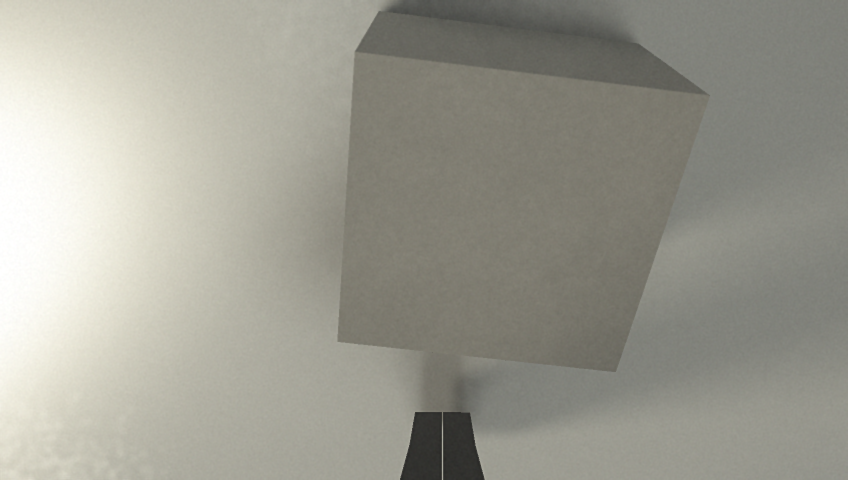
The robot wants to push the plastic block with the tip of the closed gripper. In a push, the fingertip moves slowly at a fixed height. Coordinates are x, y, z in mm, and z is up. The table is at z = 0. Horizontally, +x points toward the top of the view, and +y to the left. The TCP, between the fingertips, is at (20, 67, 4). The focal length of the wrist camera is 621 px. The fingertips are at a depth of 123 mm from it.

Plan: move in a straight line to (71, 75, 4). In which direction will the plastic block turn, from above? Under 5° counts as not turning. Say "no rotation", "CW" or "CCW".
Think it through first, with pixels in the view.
The push goes from (442, 437) to (394, 203).
In the view, it goes mostly up.
The center of mass is at (494, 186). Projected to the push's height, it's at (489, 162).
The push's line passes left of the center of mass.
Pushing up, left of the center of mass, turns it clockwise.
Answer: CW

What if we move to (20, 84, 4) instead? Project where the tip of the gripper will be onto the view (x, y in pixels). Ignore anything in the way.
(357, 435)
